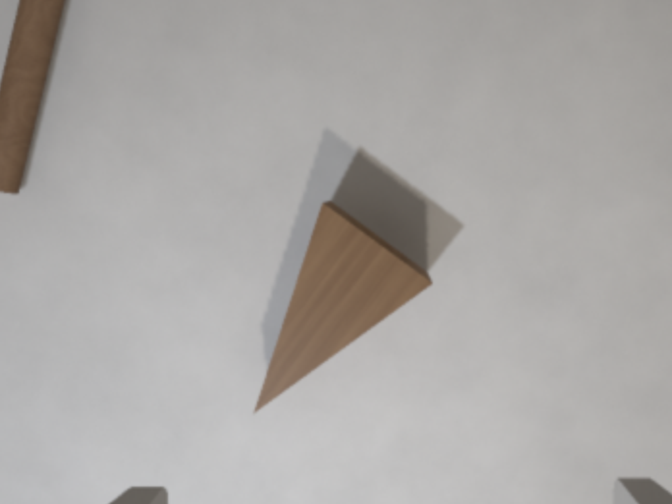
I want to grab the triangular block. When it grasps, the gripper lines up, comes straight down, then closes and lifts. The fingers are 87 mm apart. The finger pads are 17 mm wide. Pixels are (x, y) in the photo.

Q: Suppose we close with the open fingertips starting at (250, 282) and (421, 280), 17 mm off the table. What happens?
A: A finger hits the triangular block on the way in.
